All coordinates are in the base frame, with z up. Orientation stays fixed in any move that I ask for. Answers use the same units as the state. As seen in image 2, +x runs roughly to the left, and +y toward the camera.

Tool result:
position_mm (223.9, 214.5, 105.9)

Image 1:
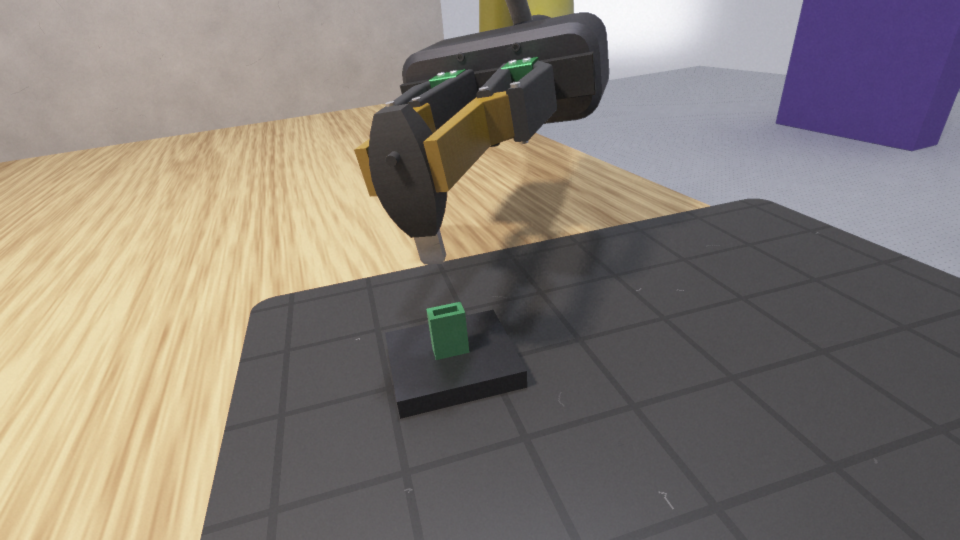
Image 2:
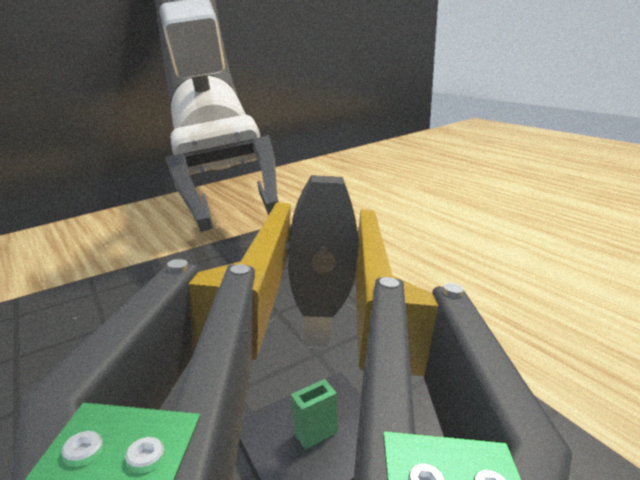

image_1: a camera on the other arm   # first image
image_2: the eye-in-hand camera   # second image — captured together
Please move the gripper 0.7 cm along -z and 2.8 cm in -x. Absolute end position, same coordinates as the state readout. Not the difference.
(195.9, 214.5, 98.9)
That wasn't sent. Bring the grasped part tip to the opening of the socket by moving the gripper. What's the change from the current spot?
(1.8, 0.8, -26.4)
